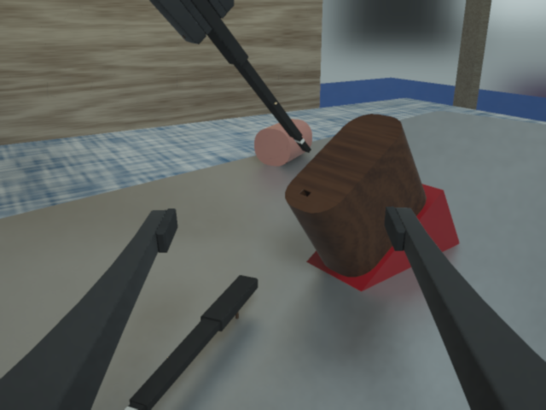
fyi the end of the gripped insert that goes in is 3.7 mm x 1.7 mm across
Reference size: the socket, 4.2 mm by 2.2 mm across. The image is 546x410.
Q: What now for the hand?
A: Swing the gripped insert's back end 8° to the right and 4° away from the viewer, pivoting on its leading end. Roll it 4° anticlockwise, as seen from its back end. Move the gripped insert 7.8 mm to the left and 11.9 mm toward the viewer. Then slide it straight in.
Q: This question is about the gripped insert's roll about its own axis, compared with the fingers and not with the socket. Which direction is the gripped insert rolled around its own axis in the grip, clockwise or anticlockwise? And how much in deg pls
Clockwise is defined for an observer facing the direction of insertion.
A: Hard to tell from this view: somewhere between 15° clockwise and 21° anticlockwise. I'd look again from closer, or from another side.
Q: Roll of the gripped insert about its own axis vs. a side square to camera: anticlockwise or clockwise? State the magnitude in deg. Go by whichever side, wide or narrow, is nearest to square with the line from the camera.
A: Can't tell exactly from this view: somewhere between 16° anticlockwise and 53° anticlockwise. A closer look or another angle would help.
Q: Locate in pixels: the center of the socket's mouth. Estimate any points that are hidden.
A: (305, 192)
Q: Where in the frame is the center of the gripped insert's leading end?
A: (307, 150)
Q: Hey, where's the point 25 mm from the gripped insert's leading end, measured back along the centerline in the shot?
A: (271, 103)
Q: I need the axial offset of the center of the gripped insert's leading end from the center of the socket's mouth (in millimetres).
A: 7.6
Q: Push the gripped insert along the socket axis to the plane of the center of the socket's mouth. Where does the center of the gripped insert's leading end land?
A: (314, 165)
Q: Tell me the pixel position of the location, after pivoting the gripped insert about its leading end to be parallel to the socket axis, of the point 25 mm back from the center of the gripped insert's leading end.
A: (278, 95)
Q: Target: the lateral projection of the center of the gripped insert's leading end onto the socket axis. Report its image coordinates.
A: (296, 177)
